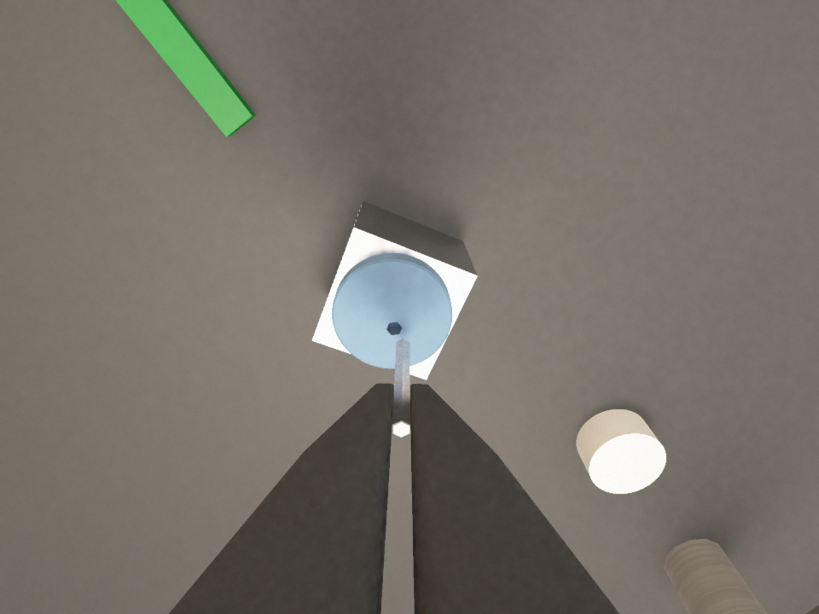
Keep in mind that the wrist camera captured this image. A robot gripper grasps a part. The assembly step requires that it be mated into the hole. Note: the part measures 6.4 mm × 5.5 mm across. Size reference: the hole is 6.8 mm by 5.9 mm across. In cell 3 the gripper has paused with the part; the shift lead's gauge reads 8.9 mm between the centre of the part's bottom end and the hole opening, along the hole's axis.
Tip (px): (402, 344)
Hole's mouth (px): (394, 328)
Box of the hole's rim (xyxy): [386, 322, 401, 335]
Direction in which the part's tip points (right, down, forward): [-0.01, -0.41, 0.91]
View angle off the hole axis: 26 degrees
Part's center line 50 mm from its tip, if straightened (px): (403, 418)
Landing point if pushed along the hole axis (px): (402, 335)
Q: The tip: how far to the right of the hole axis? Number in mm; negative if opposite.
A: 3.7
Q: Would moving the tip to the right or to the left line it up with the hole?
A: Left
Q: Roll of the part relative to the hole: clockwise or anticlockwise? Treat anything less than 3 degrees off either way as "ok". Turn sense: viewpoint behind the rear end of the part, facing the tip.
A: Anticlockwise
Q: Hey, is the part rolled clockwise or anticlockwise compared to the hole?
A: Anticlockwise
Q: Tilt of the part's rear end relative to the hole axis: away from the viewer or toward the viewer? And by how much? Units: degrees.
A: 0 degrees
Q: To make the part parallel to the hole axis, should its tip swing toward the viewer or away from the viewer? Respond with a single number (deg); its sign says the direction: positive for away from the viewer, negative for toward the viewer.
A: 0
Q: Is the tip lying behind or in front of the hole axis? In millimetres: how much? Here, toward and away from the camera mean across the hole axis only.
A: Behind, 3.0 mm
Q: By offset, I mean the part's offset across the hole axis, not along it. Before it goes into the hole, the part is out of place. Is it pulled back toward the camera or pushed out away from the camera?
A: Pushed out
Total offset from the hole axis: 4.8 mm
